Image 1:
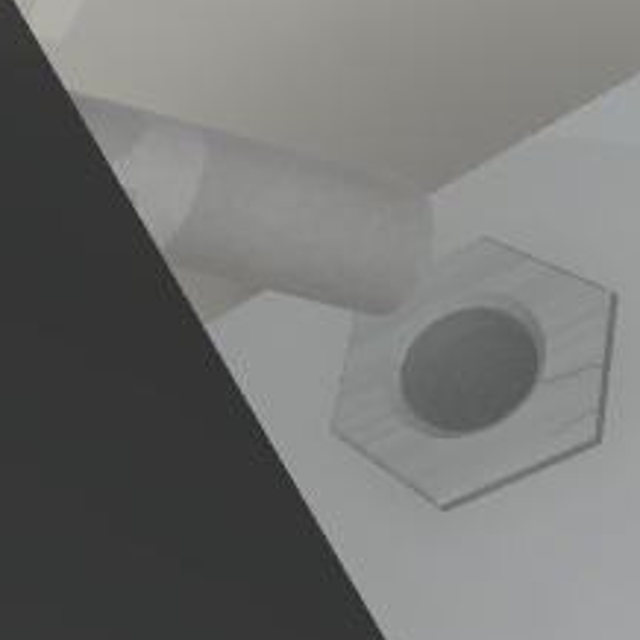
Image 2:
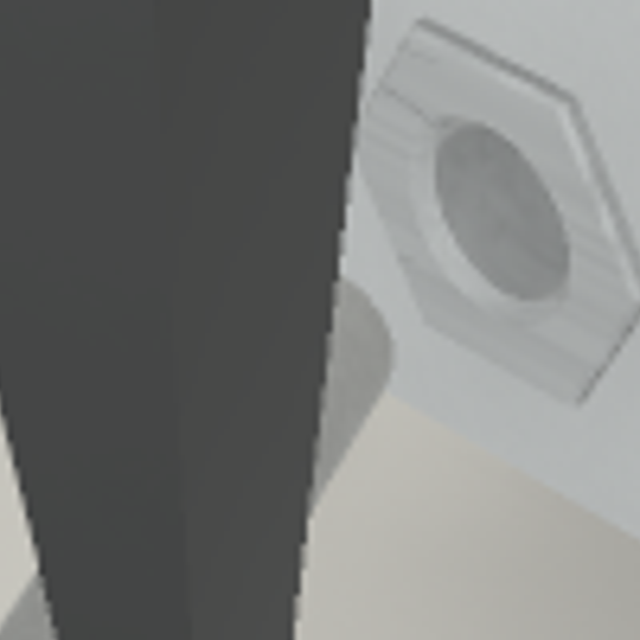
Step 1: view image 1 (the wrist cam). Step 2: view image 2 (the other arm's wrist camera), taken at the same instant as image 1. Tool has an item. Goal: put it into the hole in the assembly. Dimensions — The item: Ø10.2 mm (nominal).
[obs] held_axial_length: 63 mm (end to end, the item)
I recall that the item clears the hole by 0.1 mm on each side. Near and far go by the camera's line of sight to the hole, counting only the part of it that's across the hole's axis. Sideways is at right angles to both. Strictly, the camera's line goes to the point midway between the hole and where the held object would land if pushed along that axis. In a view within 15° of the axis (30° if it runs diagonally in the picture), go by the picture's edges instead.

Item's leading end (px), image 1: (386,246)
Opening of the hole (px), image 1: (459,361)
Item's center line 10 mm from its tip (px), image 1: (259,214)
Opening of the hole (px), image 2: (488,221)
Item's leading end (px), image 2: (303,337)
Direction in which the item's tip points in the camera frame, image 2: [0.32, -0.65, 0.69]
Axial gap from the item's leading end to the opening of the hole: 12 mm
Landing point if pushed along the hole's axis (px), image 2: (463,242)
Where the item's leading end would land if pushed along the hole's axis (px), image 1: (473,325)
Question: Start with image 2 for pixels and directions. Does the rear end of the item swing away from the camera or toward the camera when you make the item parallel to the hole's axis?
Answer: Away
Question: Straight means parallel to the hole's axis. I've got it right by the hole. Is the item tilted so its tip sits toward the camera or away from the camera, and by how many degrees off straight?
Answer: Tip away from the camera, 19°
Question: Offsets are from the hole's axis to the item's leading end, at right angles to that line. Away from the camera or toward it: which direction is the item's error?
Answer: Away from the camera.
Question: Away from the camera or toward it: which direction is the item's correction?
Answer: Toward the camera.
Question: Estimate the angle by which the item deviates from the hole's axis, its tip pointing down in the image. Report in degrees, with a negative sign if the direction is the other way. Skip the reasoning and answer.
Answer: -18
